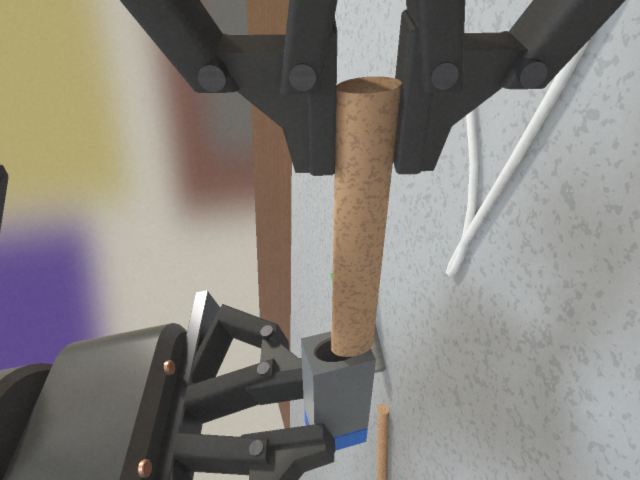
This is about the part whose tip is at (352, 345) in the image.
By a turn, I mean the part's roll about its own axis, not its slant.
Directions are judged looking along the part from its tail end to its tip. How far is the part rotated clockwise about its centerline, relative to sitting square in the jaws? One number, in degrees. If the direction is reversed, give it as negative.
-15
